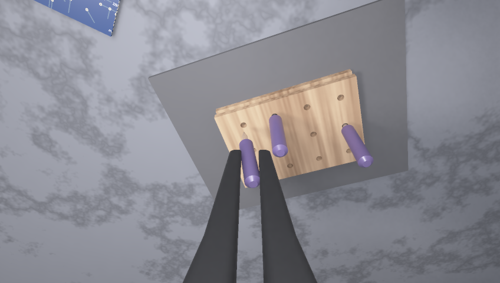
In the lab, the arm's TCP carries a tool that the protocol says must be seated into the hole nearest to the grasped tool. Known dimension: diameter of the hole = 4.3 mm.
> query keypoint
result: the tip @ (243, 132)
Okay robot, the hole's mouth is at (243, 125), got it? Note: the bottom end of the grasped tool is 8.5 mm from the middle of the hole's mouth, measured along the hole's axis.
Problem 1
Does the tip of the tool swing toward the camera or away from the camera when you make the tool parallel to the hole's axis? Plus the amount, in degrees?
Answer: 0°
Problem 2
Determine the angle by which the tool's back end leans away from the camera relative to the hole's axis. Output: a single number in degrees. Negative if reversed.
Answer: 0
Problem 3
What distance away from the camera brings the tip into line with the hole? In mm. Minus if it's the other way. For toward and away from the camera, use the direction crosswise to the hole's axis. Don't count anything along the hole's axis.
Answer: -0.4
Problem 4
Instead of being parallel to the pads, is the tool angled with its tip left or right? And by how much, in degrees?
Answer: 6° left
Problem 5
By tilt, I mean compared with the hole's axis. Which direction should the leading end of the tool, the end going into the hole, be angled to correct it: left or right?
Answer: right
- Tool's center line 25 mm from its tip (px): (247, 154)
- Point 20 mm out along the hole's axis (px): (243, 141)
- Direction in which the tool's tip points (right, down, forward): [-0.11, -0.54, 0.84]
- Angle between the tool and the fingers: 6°
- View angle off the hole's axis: 30°
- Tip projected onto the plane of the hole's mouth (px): (244, 125)
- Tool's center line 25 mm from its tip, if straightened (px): (243, 154)
